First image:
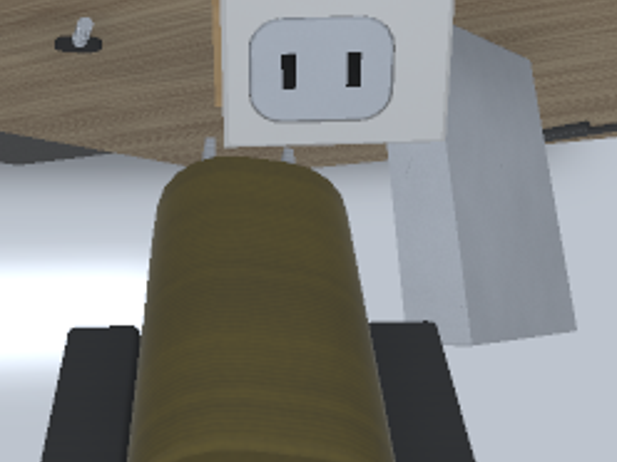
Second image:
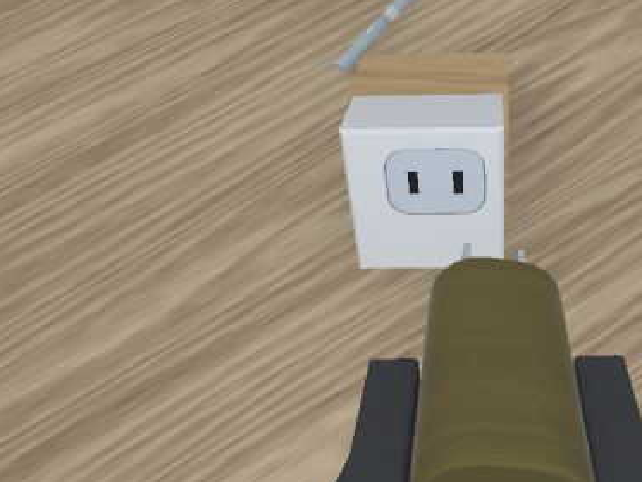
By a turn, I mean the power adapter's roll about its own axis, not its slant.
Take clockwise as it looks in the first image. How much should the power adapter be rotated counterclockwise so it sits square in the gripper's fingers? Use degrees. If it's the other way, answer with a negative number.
10
